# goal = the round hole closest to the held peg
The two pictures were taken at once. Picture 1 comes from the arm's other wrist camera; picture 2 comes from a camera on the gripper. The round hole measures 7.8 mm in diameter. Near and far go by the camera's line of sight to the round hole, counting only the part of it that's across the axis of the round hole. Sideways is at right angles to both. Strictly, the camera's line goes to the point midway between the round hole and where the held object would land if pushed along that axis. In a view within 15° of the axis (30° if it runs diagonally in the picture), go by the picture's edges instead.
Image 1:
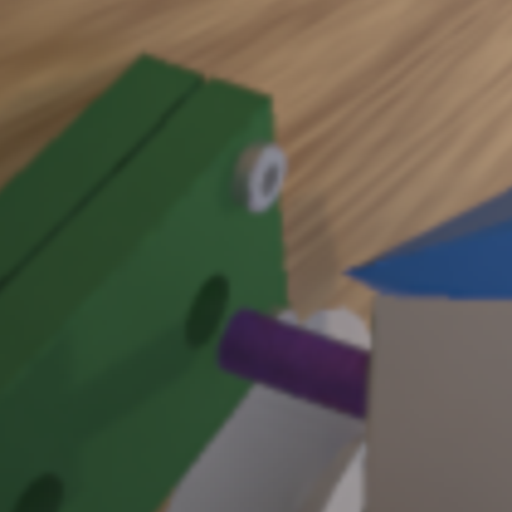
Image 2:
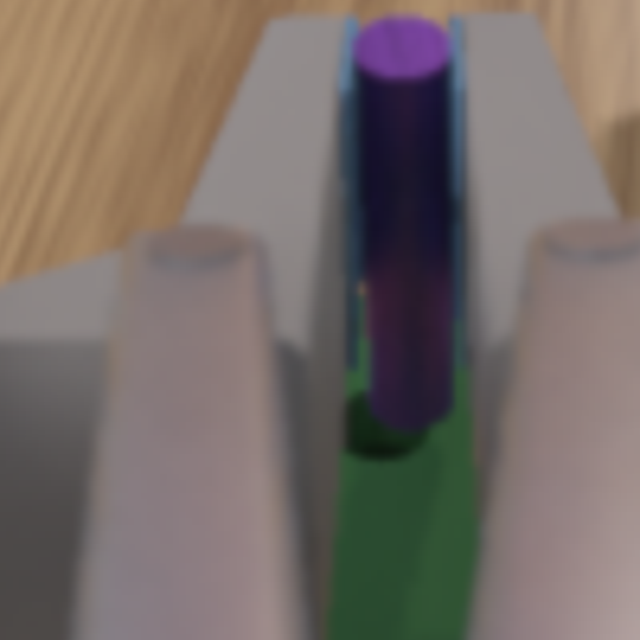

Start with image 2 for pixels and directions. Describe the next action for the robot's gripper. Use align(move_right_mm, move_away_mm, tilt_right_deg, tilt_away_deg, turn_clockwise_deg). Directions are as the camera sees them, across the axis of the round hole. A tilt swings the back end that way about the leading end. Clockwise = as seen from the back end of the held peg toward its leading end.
align(-2.5, -0.1, 0, 0, 0)
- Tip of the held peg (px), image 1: (234, 339)
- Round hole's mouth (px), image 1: (207, 310)
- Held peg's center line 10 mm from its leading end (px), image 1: (334, 374)
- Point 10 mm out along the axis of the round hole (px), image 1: (306, 346)
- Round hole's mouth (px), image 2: (381, 424)
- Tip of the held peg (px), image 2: (412, 399)
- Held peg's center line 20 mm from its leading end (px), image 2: (406, 210)
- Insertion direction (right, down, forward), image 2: [0.03, 0.74, 0.67]
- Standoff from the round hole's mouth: 3 mm
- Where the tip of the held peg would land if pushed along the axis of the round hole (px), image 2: (412, 422)
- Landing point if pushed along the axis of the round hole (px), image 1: (208, 329)
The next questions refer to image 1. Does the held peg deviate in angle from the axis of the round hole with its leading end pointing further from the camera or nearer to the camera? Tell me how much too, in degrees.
0 deg
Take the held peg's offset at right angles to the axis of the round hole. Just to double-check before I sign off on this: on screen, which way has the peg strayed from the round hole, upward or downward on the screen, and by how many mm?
Downward, 2 mm
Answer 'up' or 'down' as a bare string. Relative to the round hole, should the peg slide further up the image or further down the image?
up
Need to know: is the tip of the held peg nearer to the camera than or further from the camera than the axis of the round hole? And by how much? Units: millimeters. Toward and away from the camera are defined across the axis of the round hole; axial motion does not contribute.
2 mm further
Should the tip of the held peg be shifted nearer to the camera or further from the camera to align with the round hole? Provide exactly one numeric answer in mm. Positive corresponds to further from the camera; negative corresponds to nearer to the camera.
-2
